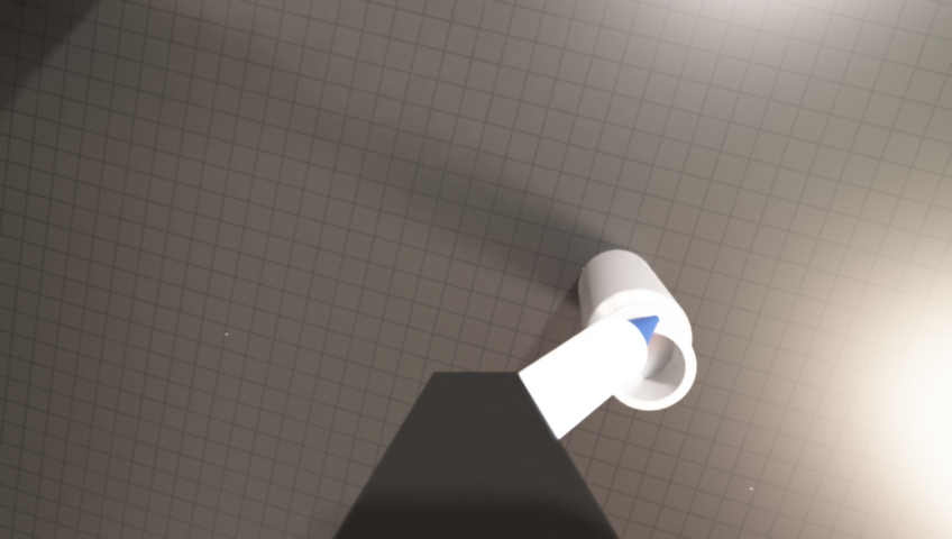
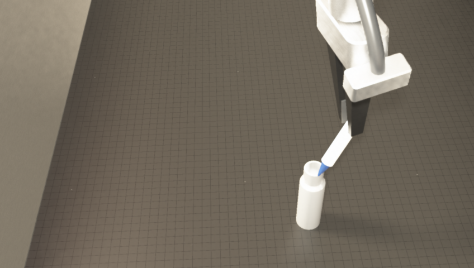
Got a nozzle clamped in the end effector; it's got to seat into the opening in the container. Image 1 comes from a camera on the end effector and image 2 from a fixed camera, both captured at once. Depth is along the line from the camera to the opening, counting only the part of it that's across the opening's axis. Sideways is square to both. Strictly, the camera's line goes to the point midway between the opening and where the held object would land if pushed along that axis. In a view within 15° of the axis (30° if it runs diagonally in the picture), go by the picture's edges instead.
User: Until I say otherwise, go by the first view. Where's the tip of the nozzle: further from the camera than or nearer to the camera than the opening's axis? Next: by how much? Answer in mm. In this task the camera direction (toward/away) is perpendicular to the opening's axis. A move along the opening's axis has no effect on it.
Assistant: nearer, 12.0 mm
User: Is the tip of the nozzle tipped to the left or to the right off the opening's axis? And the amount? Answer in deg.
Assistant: right, 33°
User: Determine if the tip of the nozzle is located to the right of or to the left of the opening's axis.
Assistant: right
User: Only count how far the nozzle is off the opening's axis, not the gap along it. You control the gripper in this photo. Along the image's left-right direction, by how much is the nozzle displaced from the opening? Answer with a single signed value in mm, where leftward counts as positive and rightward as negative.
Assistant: -7.0 mm
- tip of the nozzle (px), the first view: x=655, y=318
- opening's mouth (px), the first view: x=648, y=367
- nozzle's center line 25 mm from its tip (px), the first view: x=608, y=353
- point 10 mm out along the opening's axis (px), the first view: x=653, y=380
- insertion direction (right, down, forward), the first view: [0.13, -0.17, 0.98]
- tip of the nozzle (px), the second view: x=318, y=175
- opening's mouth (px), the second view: x=314, y=168
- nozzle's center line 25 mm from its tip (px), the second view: x=329, y=159
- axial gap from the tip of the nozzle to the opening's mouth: 2.0 mm
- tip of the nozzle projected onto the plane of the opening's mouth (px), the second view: x=318, y=176
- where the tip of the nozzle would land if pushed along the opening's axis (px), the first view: x=654, y=316
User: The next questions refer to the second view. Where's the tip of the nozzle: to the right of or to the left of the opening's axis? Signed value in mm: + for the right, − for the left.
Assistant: 5.6
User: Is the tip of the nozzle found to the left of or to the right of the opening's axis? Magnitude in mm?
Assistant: right, 5.6 mm
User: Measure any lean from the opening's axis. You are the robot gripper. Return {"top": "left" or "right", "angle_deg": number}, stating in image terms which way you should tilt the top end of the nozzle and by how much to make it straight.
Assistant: {"top": "left", "angle_deg": 24}
